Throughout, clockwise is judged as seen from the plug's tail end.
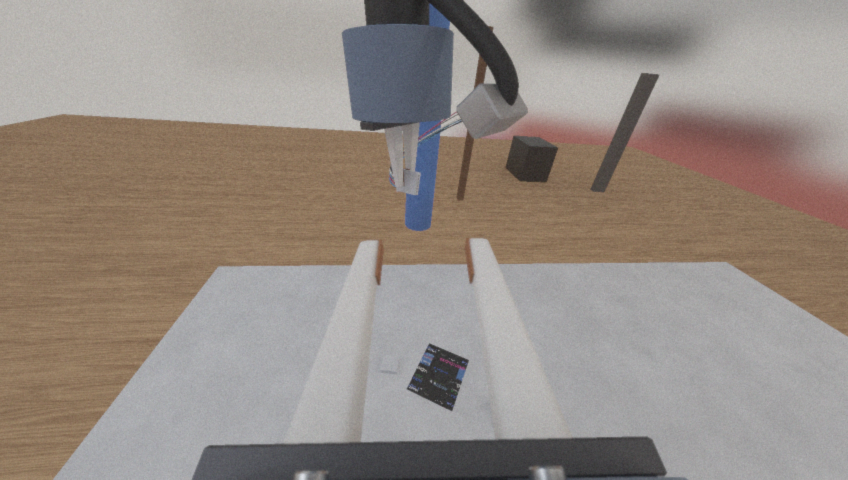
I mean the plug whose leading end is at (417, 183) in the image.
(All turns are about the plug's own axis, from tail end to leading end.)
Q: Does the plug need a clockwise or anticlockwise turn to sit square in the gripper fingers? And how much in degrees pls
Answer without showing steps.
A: Clockwise, 14.3°
